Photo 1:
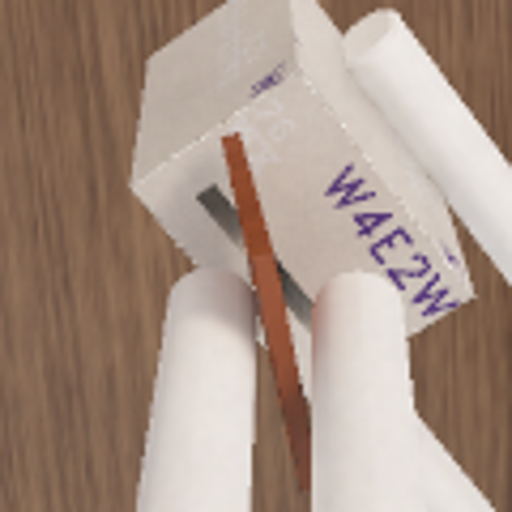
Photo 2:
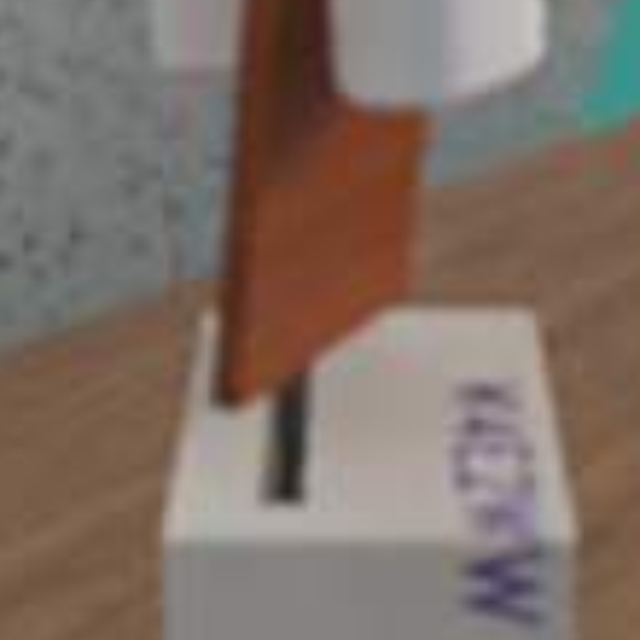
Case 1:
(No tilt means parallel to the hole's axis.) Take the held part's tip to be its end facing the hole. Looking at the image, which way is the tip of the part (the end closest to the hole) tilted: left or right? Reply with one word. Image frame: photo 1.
left
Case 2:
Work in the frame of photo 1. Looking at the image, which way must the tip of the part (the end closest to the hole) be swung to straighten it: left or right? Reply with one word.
right
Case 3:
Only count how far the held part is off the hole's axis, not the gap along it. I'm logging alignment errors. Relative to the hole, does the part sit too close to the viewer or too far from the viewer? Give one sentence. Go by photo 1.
It sits too close to the viewer.
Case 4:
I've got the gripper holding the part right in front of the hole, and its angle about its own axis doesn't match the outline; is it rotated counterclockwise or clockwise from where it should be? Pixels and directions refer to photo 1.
It's rotated 26° clockwise from where it should be.
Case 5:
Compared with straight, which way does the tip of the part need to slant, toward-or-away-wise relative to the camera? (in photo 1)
Toward the camera
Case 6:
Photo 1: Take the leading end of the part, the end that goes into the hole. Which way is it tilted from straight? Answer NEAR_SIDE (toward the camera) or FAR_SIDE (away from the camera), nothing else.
FAR_SIDE
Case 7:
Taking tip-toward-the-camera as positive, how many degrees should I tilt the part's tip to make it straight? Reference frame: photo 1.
4 degrees
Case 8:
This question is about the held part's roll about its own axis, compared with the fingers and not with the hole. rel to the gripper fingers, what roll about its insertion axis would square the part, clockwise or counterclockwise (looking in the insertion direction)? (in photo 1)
clockwise
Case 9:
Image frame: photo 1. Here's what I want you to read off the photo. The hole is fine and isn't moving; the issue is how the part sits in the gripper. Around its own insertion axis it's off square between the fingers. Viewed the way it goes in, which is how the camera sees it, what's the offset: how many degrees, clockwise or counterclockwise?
12 degrees counterclockwise
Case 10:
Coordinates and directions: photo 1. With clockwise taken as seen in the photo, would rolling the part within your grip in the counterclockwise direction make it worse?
Yes
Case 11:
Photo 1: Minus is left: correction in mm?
2.0 mm
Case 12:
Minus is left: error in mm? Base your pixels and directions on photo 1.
-2.0 mm
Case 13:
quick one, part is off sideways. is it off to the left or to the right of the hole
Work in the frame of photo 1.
to the left
